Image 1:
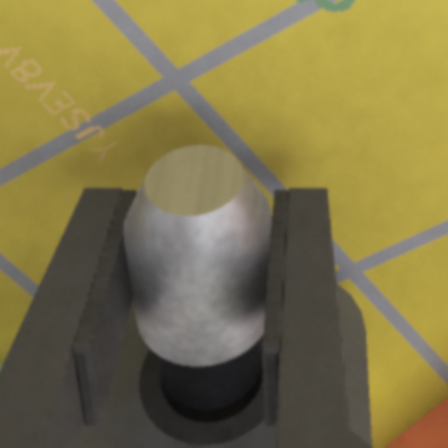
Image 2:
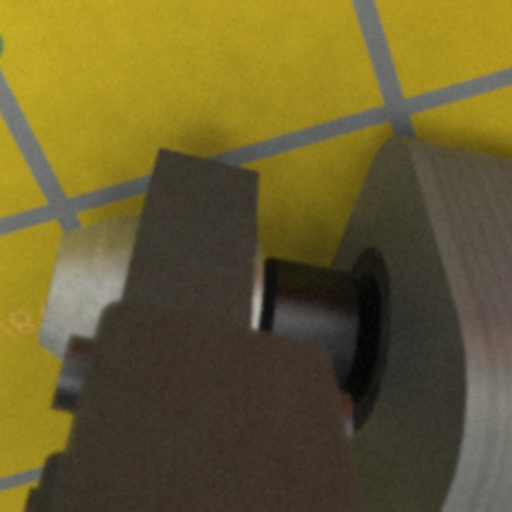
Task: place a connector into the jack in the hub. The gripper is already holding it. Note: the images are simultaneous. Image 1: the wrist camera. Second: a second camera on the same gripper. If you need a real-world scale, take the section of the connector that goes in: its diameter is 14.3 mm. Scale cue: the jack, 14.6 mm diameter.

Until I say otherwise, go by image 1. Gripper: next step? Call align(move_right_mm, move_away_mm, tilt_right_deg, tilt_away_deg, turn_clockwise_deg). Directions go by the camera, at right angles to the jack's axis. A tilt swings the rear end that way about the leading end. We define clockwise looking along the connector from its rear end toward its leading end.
align(0.0, 0.1, 0, 0, 0)
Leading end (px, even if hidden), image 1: [212, 370]
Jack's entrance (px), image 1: [212, 372]
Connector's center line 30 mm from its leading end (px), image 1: [197, 216]
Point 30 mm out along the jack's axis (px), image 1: [198, 219]
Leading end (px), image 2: [355, 335]
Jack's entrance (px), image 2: [360, 335]
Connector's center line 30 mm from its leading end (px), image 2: [105, 295]
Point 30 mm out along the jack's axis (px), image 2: [111, 295]
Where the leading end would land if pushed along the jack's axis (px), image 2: [360, 336]
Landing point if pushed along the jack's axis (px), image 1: [212, 373]
